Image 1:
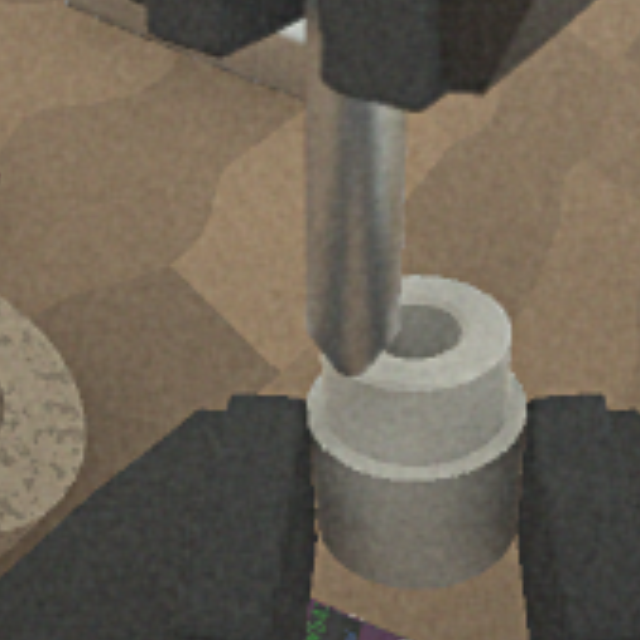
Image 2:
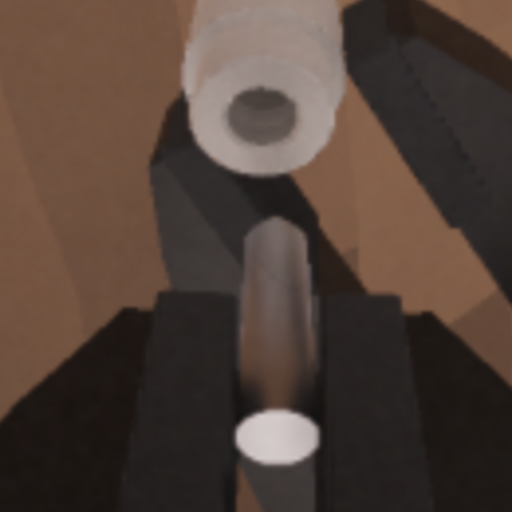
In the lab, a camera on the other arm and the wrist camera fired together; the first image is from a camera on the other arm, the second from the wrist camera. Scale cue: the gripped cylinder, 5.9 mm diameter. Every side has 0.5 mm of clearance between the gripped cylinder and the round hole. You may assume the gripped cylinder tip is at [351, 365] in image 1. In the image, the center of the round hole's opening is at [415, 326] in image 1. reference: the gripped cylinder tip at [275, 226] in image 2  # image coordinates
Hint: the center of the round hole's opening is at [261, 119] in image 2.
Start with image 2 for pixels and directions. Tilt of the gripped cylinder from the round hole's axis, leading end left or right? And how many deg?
1° left
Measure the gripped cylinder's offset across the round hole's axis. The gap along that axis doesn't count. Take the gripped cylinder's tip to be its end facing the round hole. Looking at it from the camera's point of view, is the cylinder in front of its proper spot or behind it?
behind
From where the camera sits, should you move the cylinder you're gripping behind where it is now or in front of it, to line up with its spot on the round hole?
In front
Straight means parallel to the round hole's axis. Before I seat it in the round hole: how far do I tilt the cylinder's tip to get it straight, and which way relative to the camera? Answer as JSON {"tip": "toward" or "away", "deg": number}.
{"tip": "toward", "deg": 4}
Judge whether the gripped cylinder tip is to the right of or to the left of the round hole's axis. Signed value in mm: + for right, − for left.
+1.7
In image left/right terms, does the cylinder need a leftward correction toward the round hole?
Yes
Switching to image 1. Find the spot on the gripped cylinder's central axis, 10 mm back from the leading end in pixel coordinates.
[353, 243]
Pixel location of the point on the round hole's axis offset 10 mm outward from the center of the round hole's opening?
[413, 221]
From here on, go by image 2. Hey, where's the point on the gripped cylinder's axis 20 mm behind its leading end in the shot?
[276, 348]
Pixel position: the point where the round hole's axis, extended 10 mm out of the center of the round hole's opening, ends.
[259, 173]
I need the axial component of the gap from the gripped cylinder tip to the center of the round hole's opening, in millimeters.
4.4
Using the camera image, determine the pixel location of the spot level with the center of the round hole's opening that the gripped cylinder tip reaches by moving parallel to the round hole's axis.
[276, 202]
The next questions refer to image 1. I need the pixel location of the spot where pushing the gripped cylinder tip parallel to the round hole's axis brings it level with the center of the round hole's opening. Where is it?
[354, 410]
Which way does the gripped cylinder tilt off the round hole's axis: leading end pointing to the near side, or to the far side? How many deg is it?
3° to the near side
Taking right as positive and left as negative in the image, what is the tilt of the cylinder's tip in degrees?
-3°
